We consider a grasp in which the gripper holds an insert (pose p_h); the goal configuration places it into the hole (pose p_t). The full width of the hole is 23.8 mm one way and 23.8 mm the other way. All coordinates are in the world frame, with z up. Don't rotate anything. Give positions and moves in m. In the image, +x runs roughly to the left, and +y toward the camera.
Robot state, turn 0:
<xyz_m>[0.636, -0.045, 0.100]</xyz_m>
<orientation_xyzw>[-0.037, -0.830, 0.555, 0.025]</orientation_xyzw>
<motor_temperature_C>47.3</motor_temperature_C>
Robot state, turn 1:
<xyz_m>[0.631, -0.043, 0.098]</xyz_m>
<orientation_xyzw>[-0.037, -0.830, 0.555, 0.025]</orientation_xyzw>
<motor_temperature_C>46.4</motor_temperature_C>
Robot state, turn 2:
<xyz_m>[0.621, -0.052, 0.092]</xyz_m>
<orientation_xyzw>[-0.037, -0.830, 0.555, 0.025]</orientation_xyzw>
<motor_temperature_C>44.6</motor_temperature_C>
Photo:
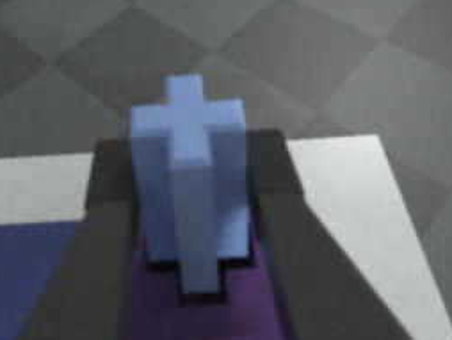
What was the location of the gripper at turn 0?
[0.636, -0.045, 0.100]

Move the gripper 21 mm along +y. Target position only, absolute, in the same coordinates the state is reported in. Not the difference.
[0.621, -0.031, 0.092]

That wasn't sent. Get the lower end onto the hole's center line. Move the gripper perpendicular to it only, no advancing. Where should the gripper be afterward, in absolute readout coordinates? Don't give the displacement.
[0.621, -0.052, 0.092]

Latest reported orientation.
[-0.037, -0.830, 0.555, 0.025]
